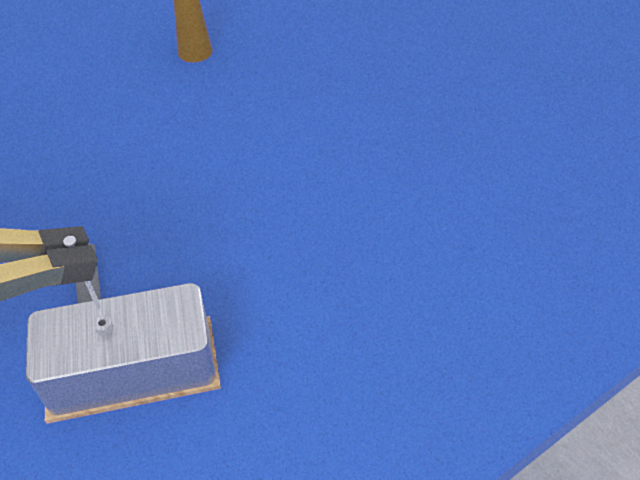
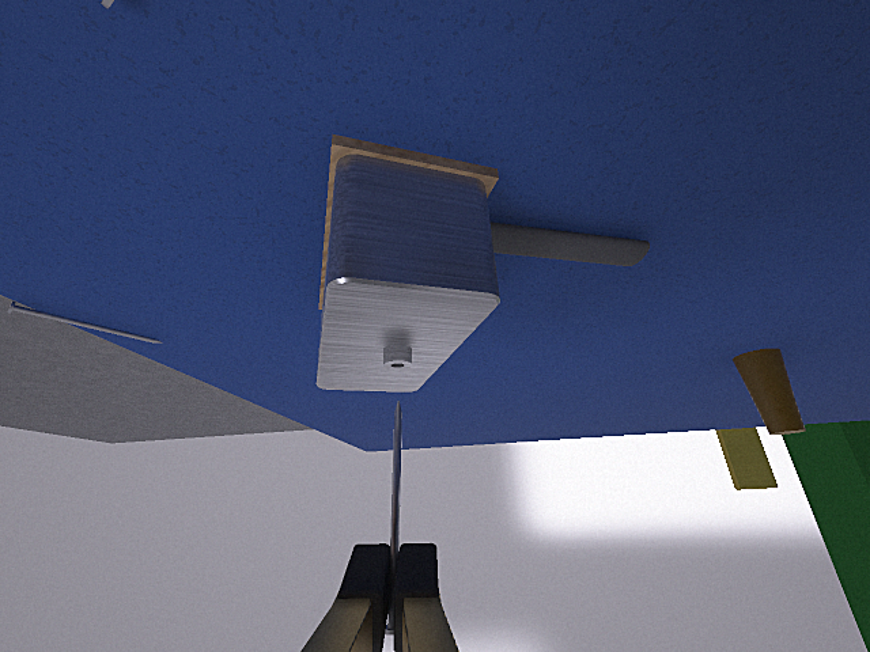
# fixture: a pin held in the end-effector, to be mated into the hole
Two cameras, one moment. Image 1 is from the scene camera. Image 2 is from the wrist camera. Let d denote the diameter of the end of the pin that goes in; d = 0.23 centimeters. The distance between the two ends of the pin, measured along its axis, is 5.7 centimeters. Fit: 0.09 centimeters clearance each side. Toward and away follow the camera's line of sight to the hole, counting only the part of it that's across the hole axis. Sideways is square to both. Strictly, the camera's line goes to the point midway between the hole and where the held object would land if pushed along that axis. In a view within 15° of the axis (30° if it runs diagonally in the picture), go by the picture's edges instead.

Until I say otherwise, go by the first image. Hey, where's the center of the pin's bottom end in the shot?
[99, 309]
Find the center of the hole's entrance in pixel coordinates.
[102, 322]
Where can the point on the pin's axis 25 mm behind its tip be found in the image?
[87, 281]
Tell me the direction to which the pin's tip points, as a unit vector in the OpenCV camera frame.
[-0.01, 0.60, 0.80]
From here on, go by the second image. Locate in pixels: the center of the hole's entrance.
[397, 365]
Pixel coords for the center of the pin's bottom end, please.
[398, 401]
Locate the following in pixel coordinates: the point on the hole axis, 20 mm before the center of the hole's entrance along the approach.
[398, 430]
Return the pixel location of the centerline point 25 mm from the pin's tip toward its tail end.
[396, 489]
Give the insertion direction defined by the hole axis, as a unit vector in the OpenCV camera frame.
[-0.05, -0.91, 0.41]
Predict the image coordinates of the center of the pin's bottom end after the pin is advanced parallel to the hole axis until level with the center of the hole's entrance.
[398, 366]
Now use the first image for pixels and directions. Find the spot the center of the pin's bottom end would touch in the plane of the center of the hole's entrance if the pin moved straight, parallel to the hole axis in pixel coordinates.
[105, 321]
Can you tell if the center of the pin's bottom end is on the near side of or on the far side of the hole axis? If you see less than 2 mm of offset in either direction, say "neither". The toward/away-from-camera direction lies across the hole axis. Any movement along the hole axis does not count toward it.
neither
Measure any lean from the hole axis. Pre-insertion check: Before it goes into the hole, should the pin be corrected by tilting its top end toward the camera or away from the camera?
Its top end should be tilted 2.1° away from the camera.
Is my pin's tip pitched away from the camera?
Yes.
